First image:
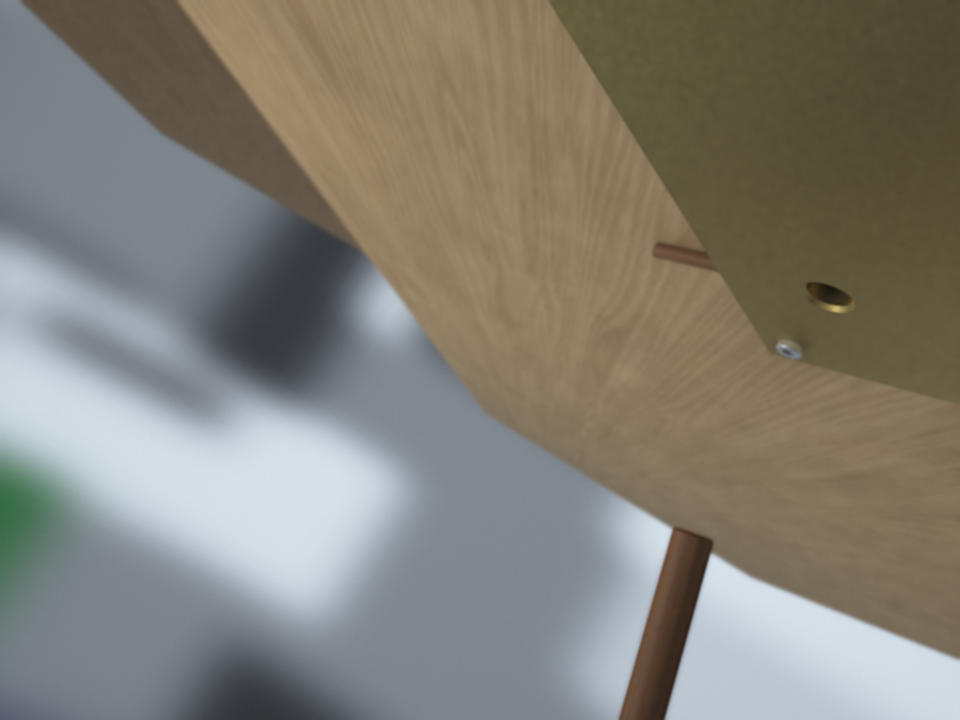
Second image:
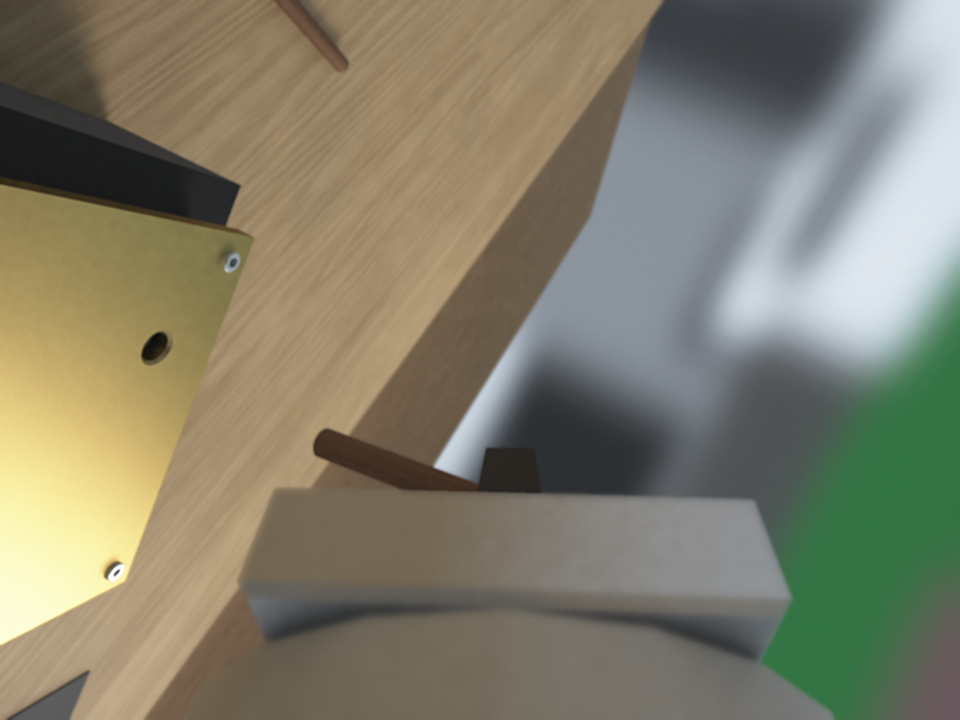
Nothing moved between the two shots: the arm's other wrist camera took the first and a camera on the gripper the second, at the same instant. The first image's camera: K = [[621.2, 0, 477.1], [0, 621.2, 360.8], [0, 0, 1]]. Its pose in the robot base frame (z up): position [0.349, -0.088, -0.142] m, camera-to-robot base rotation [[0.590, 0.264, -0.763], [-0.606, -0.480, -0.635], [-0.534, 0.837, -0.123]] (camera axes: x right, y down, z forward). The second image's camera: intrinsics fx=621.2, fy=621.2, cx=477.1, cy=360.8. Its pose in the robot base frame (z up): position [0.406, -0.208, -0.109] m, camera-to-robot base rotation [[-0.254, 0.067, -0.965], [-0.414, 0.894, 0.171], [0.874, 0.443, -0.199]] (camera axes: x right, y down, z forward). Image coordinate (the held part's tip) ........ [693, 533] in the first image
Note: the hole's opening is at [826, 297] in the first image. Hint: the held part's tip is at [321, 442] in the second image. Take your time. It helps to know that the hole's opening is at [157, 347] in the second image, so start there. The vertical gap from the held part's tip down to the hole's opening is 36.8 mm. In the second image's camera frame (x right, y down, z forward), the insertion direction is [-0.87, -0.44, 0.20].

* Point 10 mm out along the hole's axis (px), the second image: [200, 372]
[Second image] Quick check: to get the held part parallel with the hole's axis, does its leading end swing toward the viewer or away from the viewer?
Toward
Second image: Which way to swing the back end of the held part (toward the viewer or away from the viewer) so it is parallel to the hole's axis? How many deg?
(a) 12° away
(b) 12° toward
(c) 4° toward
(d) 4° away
a
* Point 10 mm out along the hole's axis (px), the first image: [792, 359]
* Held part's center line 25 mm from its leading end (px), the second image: [448, 490]
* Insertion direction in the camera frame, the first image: [0.53, -0.84, 0.12]
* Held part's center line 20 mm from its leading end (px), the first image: [650, 688]
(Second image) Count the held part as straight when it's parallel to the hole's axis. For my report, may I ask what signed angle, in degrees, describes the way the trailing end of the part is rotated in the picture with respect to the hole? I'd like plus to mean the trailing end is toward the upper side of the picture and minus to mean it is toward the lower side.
+7°
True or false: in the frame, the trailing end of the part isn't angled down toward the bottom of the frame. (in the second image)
True
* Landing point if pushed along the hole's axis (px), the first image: [826, 297]
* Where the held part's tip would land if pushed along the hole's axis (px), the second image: [157, 348]
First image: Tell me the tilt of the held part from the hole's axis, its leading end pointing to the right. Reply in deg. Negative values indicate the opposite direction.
-13
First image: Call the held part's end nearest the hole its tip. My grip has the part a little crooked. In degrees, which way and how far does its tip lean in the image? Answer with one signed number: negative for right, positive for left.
13°
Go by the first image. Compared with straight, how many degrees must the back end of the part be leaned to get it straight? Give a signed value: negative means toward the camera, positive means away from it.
-7°
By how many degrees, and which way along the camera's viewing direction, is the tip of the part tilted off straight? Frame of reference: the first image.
7° toward the camera
